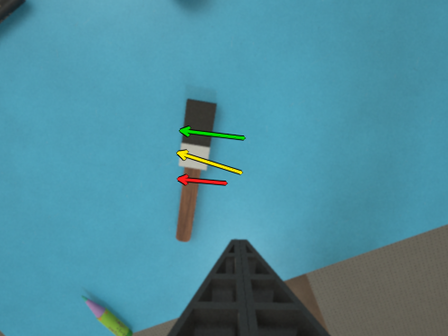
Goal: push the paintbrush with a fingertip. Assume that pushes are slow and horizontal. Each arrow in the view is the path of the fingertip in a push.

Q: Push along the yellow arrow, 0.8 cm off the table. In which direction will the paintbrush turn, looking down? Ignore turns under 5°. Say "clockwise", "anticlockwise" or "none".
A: anticlockwise

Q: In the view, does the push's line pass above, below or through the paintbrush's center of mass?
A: Above it

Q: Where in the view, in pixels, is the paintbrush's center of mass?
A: [192, 169]

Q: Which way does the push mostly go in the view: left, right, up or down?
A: left
